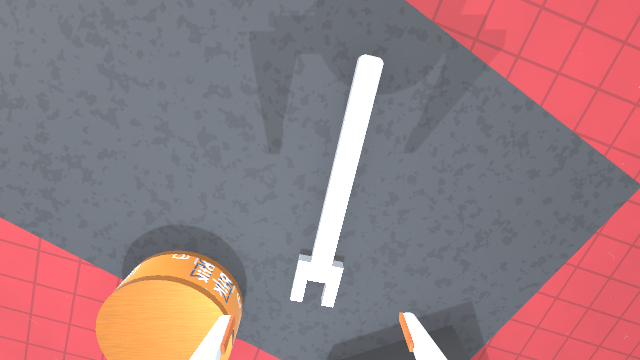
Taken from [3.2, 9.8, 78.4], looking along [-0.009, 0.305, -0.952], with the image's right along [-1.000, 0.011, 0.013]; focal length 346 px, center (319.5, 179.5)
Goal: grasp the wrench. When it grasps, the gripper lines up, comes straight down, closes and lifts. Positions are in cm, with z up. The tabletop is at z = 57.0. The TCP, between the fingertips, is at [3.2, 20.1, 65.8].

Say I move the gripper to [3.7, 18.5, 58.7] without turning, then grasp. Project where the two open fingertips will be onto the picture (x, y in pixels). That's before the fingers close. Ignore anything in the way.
[250, 217] and [367, 216]

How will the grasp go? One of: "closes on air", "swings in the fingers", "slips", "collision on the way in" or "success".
closes on air

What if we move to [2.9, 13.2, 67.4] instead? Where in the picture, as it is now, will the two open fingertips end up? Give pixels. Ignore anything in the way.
[215, 176] and [431, 174]

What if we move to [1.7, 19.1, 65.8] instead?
[267, 296] and [435, 294]
